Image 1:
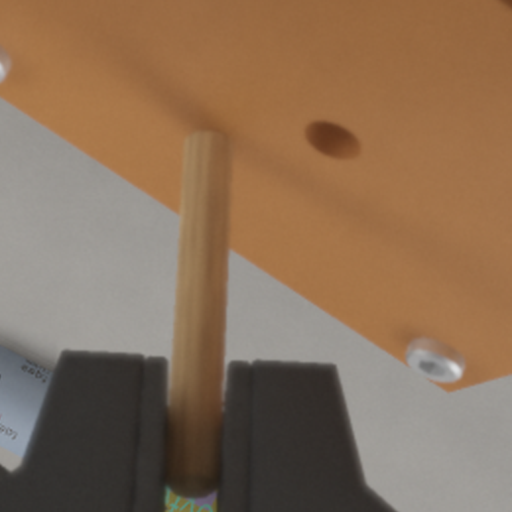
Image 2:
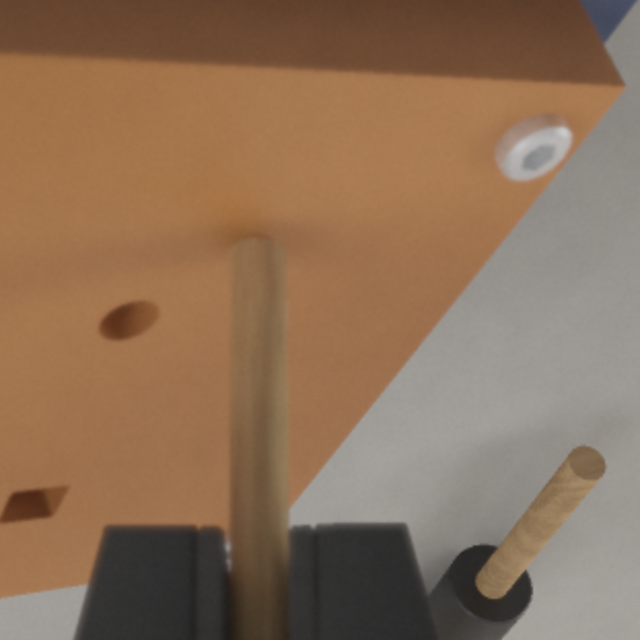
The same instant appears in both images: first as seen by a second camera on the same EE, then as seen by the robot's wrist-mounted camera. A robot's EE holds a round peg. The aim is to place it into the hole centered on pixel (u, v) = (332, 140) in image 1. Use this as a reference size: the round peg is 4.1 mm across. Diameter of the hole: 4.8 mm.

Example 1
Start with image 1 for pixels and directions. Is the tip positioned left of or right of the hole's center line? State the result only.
left
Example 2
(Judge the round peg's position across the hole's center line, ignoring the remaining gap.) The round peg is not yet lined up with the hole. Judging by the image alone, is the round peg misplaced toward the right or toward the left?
Toward the left
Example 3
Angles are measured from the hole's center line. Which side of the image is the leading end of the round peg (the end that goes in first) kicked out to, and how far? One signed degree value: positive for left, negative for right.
20°
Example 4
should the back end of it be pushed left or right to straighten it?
left
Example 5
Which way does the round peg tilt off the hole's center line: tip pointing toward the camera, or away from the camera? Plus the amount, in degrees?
away, 5°
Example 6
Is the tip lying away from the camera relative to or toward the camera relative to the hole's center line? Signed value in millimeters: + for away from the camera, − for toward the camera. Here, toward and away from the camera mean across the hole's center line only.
7
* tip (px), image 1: (209, 137)
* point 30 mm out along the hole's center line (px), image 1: (179, 469)
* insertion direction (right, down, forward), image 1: [0.41, -0.82, 0.40]
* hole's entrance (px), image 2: (129, 321)
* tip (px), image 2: (257, 245)
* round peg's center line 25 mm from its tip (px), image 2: (259, 570)
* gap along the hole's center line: 1 mm
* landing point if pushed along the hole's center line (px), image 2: (254, 238)
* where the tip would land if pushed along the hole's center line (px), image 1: (212, 131)
